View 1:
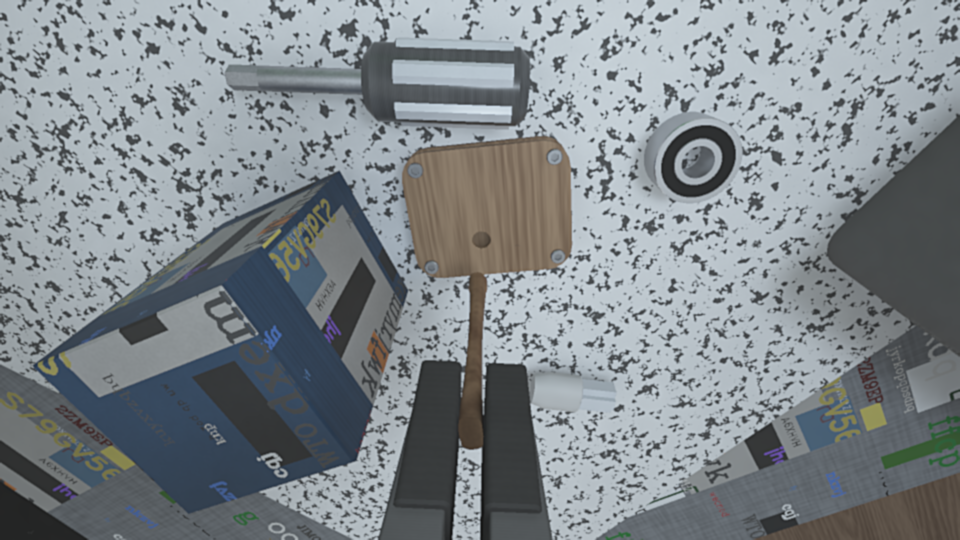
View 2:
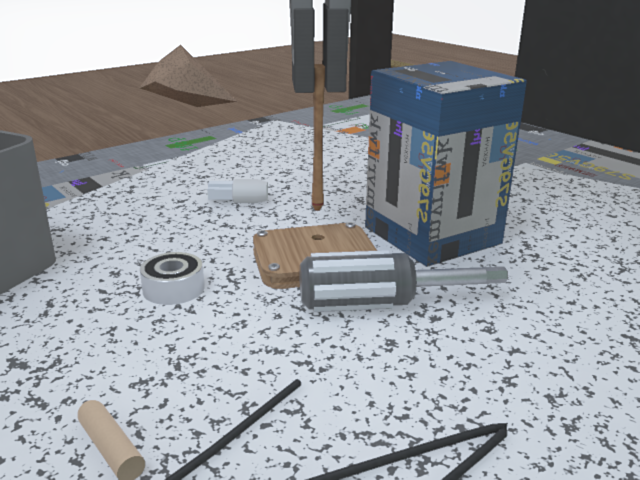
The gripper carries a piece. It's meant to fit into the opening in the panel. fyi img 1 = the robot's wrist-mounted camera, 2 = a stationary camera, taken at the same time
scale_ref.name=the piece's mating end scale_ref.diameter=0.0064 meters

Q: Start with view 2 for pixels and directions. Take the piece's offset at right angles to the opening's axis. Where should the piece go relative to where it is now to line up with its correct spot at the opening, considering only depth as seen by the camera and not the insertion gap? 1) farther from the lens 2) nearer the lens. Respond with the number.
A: 2
